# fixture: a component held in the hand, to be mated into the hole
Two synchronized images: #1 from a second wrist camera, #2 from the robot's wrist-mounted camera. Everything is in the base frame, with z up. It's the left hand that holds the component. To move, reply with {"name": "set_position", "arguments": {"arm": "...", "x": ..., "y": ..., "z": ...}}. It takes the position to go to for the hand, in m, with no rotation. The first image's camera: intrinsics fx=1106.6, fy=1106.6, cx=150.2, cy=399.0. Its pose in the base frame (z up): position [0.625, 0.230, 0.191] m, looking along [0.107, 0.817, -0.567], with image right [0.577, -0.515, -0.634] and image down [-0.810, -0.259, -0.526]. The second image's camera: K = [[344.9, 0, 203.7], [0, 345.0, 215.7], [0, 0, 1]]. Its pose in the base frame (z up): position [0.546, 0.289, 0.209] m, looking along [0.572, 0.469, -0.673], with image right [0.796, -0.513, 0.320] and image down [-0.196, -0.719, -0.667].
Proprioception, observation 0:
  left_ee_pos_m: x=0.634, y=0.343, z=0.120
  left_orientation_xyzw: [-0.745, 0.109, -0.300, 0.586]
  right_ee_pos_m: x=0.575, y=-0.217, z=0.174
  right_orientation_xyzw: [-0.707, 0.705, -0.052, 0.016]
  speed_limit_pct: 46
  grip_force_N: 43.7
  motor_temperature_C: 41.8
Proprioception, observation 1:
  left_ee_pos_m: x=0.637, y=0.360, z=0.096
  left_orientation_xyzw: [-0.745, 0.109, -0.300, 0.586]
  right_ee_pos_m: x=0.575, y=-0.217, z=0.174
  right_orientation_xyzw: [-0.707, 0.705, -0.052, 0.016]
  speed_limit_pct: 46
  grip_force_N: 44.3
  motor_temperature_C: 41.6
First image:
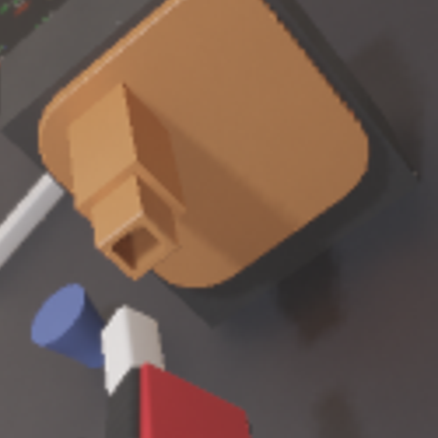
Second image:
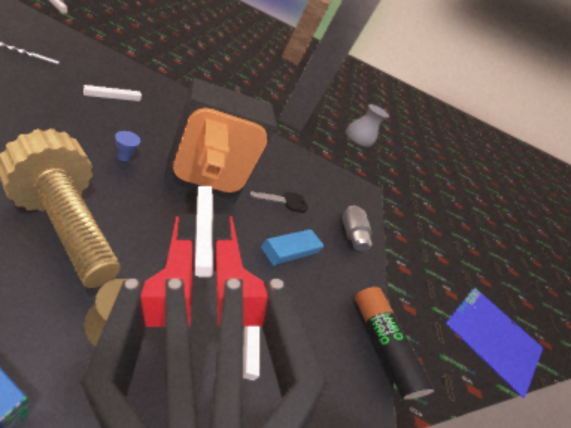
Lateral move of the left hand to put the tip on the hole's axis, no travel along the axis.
{"name": "set_position", "arguments": {"arm": "left", "x": 0.640, "y": 0.358, "z": 0.096}}
